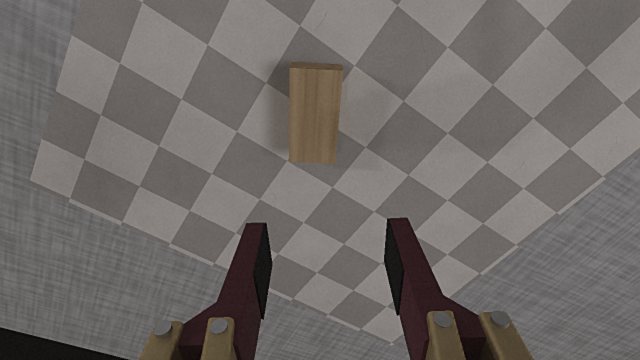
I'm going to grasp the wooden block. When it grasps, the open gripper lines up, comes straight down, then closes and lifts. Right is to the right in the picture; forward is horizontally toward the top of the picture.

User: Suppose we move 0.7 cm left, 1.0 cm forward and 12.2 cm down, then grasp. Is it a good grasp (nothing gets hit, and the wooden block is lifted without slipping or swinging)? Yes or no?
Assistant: Yes
